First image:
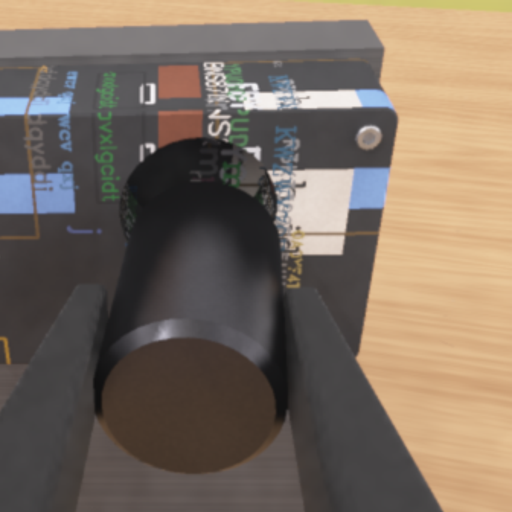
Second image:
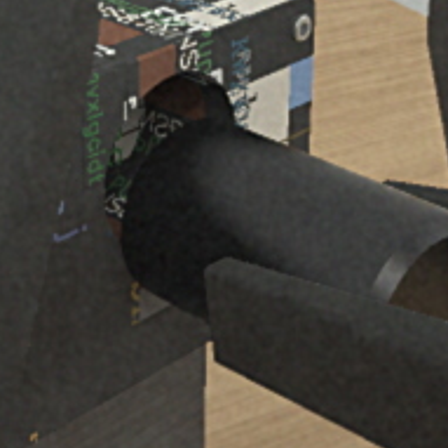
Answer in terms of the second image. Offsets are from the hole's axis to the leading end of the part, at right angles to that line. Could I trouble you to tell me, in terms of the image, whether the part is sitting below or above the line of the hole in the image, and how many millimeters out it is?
Below, 5.5 mm
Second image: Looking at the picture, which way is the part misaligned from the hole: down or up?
Down
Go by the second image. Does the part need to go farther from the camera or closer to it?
Closer to the camera, by 5.5 mm.
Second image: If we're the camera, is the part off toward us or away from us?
away from us
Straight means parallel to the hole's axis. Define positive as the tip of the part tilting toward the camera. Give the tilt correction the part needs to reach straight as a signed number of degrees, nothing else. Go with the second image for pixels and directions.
5.6
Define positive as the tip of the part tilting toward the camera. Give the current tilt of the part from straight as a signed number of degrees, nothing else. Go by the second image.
-5.6
